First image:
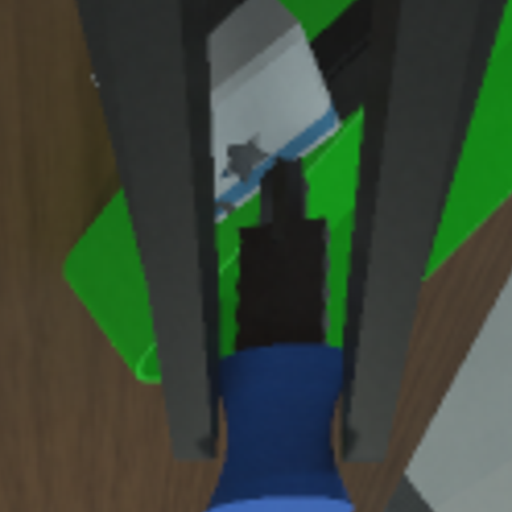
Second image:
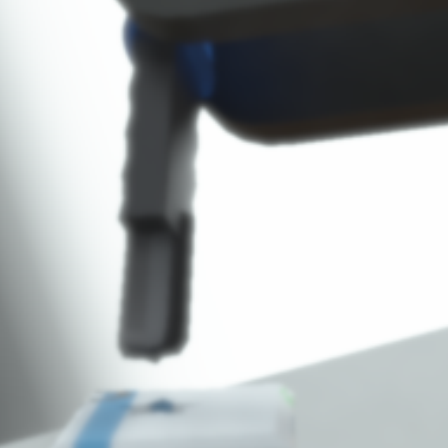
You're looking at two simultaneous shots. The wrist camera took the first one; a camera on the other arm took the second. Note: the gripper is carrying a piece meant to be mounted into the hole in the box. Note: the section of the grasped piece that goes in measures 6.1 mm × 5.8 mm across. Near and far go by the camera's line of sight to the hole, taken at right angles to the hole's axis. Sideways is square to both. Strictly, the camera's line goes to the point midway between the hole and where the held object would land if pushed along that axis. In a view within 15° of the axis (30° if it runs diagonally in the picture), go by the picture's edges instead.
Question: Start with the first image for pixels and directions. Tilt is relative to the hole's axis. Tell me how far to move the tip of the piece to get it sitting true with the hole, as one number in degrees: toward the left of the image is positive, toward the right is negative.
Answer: 31°
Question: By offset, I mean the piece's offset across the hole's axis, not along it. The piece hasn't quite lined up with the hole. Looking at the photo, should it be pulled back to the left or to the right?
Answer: It should be pulled back to the left.
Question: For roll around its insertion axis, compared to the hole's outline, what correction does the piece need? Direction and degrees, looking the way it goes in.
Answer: Counterclockwise 9°
